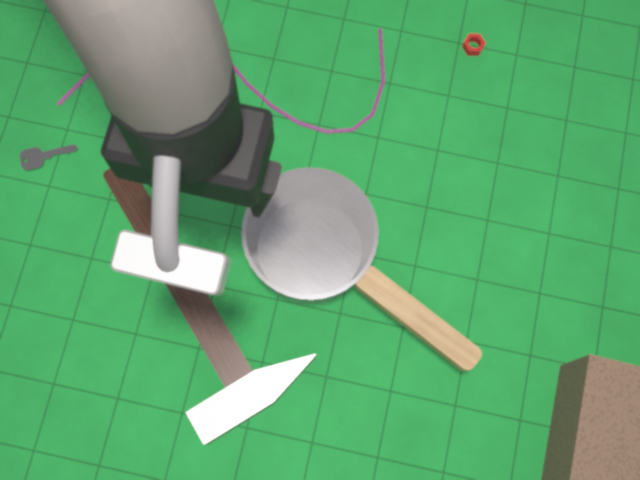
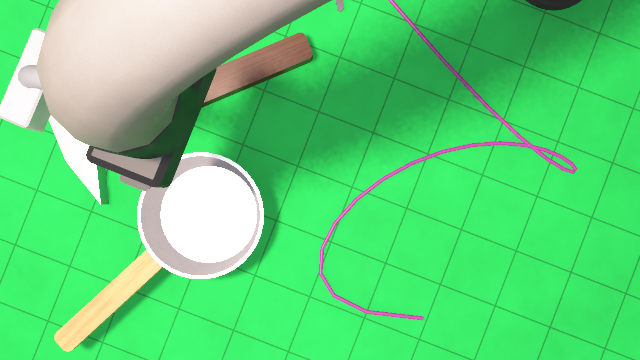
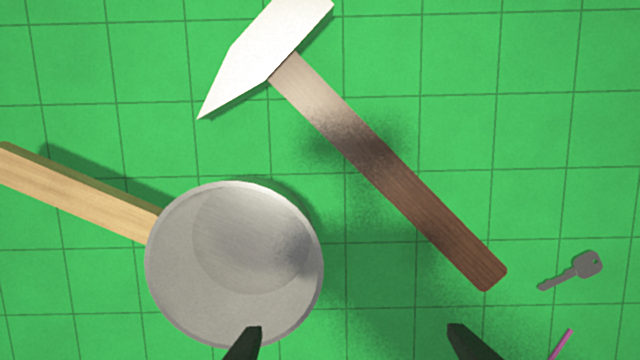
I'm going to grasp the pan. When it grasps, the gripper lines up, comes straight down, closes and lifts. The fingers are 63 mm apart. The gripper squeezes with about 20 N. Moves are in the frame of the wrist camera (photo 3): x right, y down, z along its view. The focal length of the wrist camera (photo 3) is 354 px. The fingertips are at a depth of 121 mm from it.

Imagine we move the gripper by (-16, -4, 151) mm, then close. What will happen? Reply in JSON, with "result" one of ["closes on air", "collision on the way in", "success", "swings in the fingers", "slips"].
{"result": "success"}

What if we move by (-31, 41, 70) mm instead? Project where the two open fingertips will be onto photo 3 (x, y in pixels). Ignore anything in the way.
(225, 353) and (342, 352)

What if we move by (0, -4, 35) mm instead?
(275, 288) and (418, 286)

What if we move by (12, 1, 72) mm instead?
(306, 277) and (422, 275)

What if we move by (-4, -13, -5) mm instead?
(248, 300) and (440, 297)

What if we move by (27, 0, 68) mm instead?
(333, 277) and (451, 275)

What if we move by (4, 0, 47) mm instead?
(287, 289) and (420, 287)

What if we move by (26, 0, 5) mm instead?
(336, 326) and (514, 324)

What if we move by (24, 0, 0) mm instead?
(331, 332) and (515, 329)
